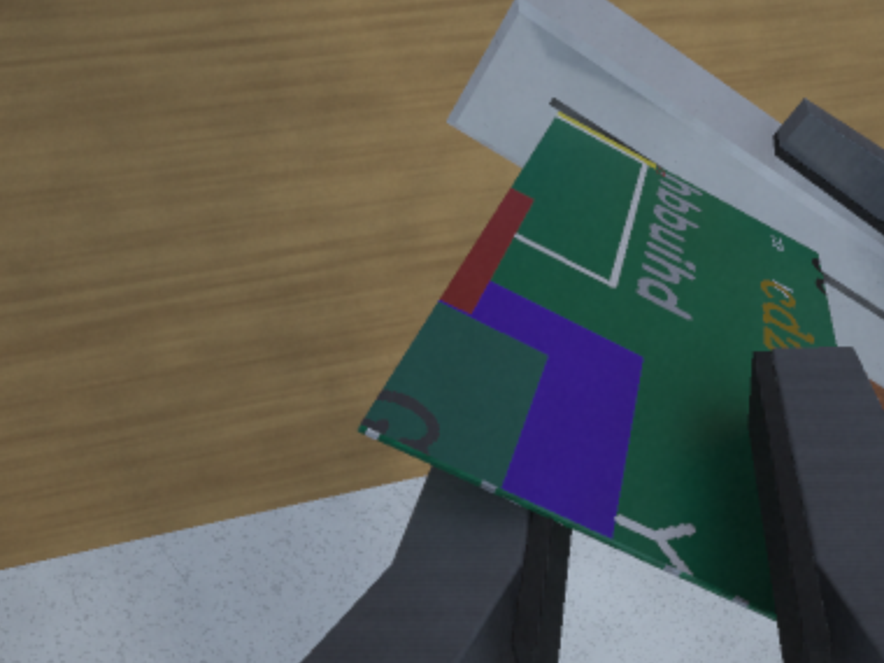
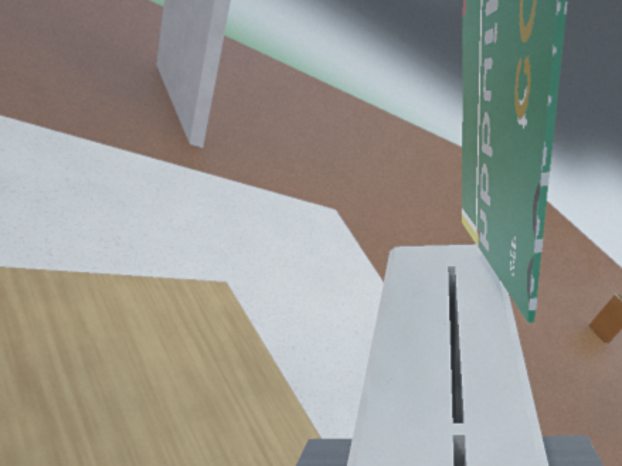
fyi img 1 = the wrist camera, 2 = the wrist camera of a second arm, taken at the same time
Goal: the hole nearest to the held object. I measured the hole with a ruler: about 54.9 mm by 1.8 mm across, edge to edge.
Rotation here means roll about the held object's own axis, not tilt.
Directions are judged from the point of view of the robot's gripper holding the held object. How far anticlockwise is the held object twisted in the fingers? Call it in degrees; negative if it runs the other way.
-30
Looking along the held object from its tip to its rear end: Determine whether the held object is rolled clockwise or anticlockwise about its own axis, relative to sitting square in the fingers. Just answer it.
anticlockwise
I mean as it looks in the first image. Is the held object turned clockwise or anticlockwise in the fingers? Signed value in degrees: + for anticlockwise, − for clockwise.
-30
